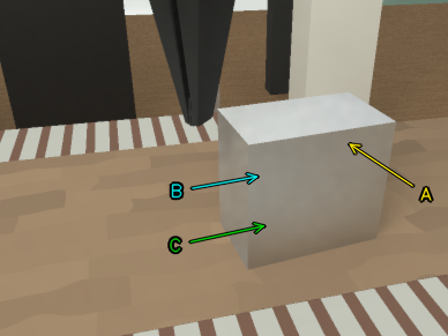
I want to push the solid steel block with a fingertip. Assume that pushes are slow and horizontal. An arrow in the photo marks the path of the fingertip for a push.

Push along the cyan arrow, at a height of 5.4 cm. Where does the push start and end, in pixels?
From [192, 188] to [256, 176]

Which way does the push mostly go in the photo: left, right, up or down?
right

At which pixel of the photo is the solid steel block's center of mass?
[300, 176]

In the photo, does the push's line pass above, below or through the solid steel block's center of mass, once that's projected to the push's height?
Through it

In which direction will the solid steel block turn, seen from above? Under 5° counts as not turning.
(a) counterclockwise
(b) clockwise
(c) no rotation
c
